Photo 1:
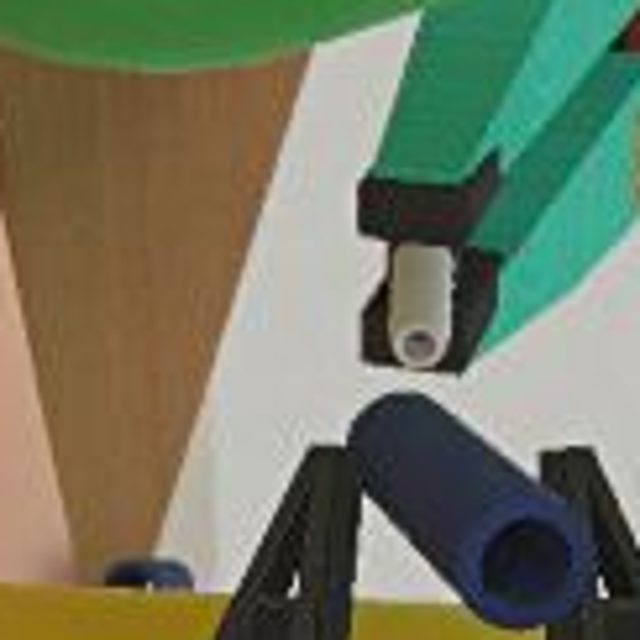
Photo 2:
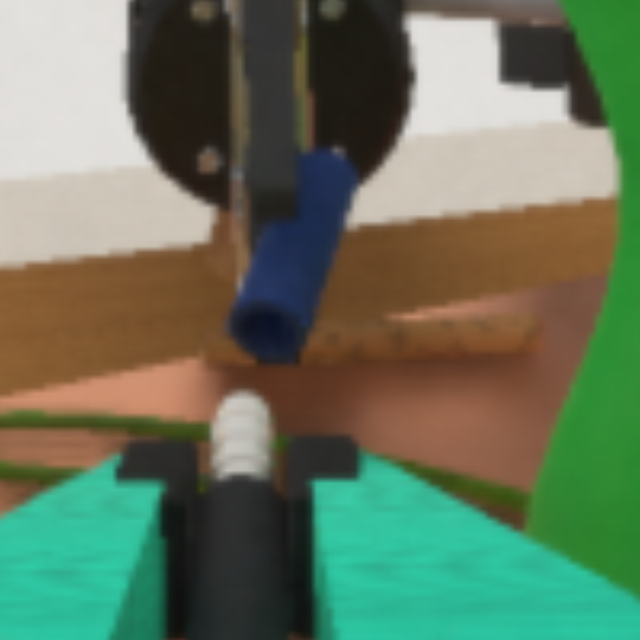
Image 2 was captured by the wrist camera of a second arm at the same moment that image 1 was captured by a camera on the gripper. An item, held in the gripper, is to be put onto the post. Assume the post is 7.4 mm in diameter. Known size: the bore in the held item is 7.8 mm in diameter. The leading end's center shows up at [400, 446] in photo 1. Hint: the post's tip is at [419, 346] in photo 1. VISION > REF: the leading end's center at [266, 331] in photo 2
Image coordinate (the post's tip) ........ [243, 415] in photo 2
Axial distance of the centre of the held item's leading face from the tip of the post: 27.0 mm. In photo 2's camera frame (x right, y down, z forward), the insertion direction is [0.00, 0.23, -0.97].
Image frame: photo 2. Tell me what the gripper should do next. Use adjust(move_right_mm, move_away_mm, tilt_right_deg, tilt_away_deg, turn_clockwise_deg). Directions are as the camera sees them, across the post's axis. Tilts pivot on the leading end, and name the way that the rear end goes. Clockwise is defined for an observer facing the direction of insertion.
adjust(-3.0, -1.2, -14, 18, 0)
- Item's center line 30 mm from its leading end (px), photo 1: [497, 537]
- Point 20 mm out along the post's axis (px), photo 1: [414, 436]
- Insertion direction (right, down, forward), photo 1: [0.05, -0.30, 0.95]
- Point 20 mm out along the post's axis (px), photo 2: [244, 345]
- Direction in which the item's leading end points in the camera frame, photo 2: [-0.25, 0.50, -0.83]
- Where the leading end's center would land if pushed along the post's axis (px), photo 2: [268, 424]
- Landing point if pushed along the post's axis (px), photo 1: [407, 322]
